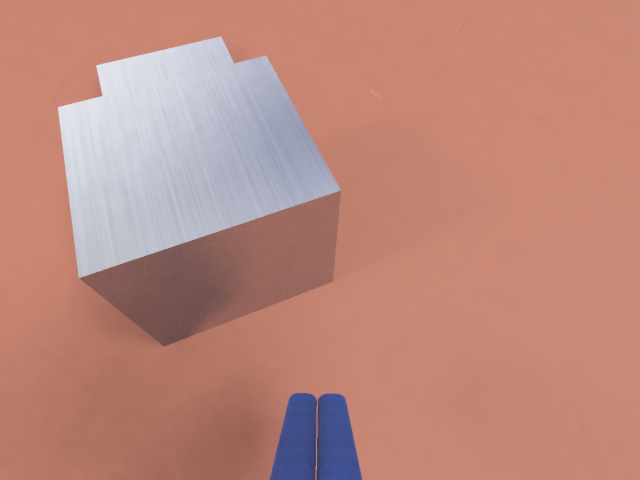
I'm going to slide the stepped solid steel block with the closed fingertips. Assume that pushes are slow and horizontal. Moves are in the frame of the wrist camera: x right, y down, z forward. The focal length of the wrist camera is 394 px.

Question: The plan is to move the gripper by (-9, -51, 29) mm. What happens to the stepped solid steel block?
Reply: It slides, and turns counterclockwise by about 10° (seen from above).

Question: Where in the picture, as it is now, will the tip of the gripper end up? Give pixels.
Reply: (283, 184)

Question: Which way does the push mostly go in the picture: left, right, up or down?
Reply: up

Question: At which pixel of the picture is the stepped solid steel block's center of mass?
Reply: (204, 180)

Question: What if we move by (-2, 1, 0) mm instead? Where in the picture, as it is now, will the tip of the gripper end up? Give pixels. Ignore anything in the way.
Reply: (305, 429)

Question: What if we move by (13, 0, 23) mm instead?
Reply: (367, 380)

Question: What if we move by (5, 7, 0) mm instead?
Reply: (343, 460)

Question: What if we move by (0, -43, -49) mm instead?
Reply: (311, 138)

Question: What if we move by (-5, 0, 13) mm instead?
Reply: (297, 396)

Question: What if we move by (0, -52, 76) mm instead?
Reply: (318, 198)

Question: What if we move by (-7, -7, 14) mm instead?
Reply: (287, 363)
